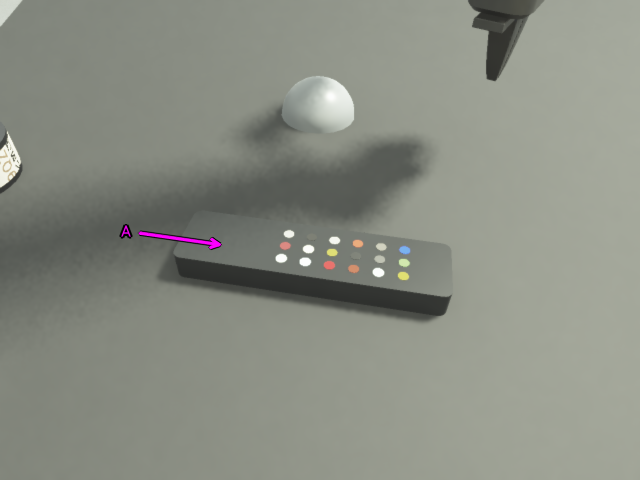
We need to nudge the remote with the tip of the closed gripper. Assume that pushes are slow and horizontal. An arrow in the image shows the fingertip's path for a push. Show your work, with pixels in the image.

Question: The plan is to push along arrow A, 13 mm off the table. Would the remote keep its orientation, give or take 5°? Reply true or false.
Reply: Center of mass: (314, 260)
Path: (140, 233) to (219, 244)
Looking along the push, its line passes 1 mm right of the center of mass.
That leaves almost no lever to turn it.
Answer: true
